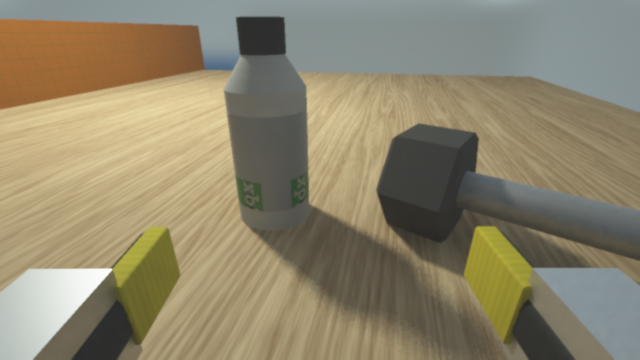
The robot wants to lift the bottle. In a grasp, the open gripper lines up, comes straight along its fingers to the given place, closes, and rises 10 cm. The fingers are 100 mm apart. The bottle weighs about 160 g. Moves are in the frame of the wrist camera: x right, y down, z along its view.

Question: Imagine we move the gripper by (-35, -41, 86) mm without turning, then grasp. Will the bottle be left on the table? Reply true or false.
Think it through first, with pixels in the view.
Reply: Open fingertips: (183, 153) and (345, 152)
Their height above the table: 56 mm
Way in: clear.
The fingers overlap it by 2 mm from their tips.
They meet a corner or a slope.
That's too steep for friction to hold.
Answer: true
